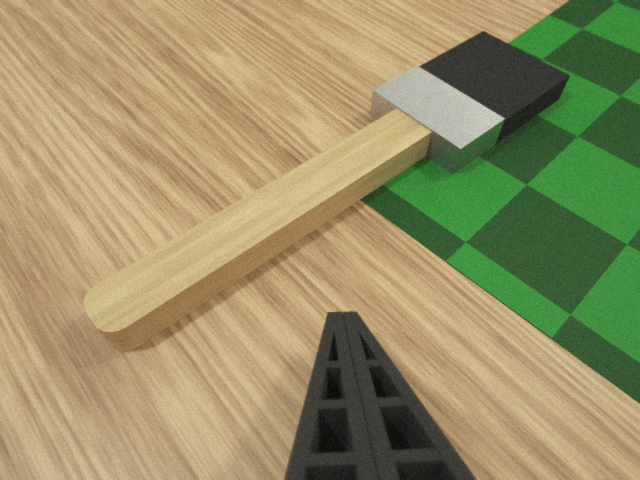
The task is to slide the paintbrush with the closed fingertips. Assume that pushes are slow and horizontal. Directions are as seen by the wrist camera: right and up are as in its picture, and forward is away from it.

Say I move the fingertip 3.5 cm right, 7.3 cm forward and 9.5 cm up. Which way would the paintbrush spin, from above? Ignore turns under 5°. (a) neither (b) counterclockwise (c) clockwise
a

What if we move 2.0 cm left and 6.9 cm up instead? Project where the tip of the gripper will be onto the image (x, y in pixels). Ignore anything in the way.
[269, 81]
